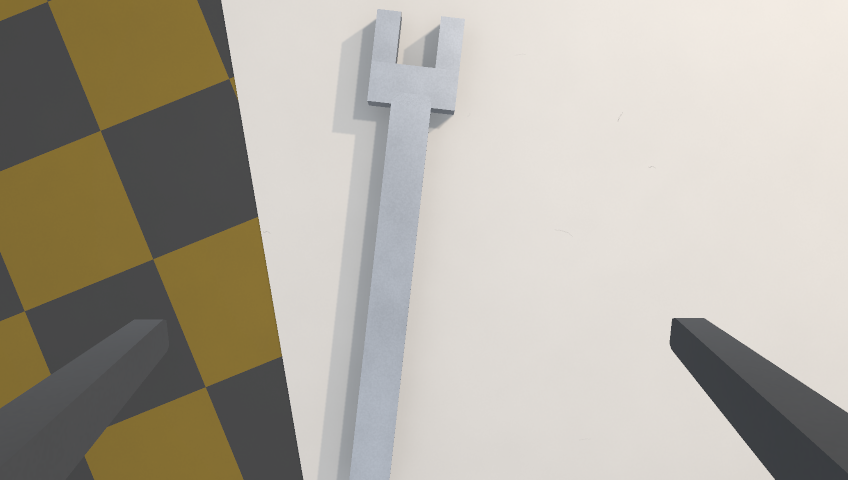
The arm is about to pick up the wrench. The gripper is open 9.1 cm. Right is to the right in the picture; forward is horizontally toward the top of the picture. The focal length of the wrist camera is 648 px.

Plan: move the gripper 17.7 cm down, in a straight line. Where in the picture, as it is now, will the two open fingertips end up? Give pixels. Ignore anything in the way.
[319, 273] and [519, 273]

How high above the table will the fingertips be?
-2.5 cm

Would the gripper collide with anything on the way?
Yes

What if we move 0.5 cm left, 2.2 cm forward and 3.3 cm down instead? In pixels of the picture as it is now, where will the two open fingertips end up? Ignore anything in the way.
[203, 215] and [595, 214]

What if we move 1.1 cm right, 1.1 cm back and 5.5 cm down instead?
[290, 342] and [632, 341]
